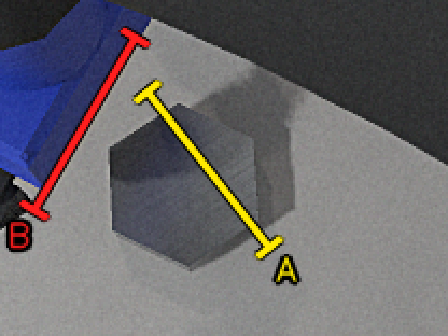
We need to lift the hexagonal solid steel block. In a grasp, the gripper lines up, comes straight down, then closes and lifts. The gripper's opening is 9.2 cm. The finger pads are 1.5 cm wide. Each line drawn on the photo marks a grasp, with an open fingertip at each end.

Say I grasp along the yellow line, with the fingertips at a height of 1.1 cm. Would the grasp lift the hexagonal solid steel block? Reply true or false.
true
